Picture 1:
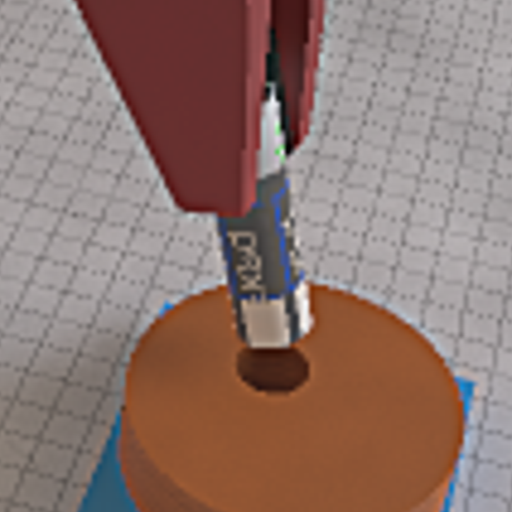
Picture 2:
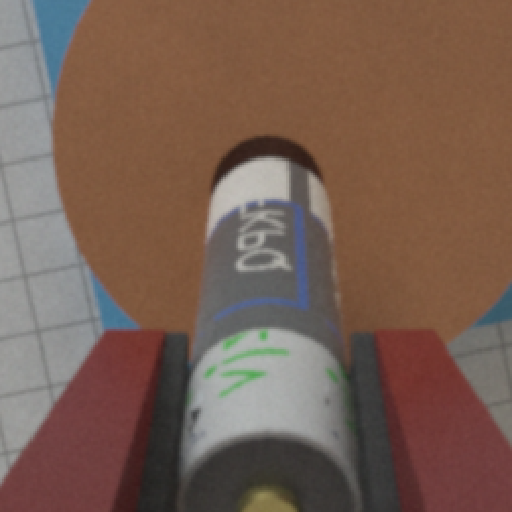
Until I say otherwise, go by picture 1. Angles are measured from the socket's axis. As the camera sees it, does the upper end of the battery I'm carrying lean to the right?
No

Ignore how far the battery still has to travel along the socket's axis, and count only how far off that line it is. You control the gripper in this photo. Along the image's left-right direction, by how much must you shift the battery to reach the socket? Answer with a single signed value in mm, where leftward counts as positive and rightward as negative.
-1.1 mm

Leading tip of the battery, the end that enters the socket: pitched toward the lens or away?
Toward the lens

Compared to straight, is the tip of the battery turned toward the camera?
Yes
